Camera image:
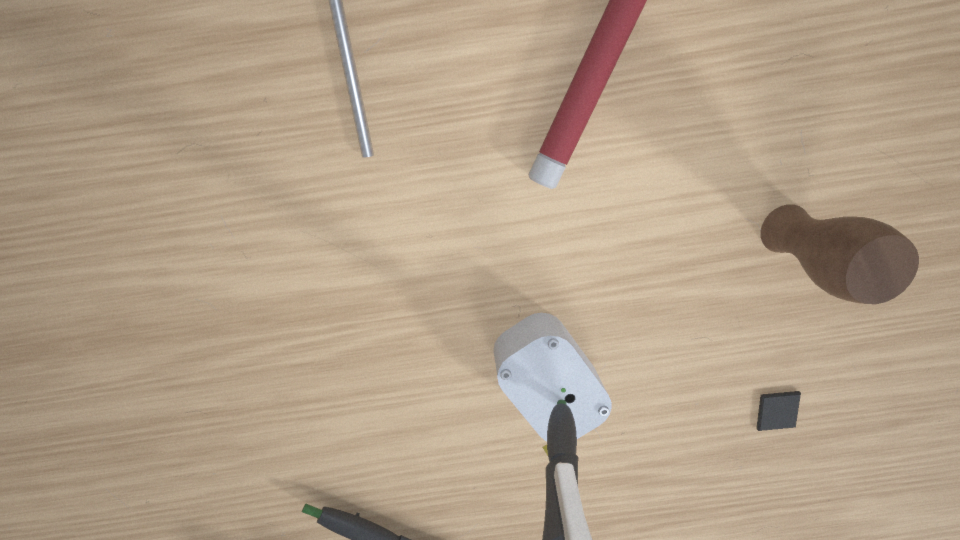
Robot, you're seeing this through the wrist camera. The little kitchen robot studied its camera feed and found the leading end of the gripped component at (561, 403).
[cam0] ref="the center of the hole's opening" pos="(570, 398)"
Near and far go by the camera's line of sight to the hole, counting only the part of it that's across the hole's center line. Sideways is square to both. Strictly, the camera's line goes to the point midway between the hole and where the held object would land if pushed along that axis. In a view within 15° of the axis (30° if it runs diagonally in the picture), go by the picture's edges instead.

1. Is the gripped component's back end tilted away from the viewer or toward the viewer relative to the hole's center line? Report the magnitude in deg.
Toward, 13.9°

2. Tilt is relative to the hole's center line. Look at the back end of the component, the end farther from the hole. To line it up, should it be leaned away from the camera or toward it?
Away

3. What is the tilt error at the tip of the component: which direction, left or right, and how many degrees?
Right, 7.2°

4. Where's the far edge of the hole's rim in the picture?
(571, 403)

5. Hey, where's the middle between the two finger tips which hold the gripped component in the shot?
(558, 492)

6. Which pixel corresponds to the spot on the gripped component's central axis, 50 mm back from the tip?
(561, 466)

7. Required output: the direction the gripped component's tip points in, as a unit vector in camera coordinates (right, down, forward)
[0.16, -0.16, 0.97]

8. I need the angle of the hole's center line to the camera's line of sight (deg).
35.1°

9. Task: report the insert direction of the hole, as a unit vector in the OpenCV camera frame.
[-0.04, -0.34, 0.94]

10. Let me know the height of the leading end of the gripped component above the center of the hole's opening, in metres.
0.0006 m

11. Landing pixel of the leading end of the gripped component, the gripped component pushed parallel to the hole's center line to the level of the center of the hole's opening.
(561, 402)

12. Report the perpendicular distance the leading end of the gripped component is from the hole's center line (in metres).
0.0040 m
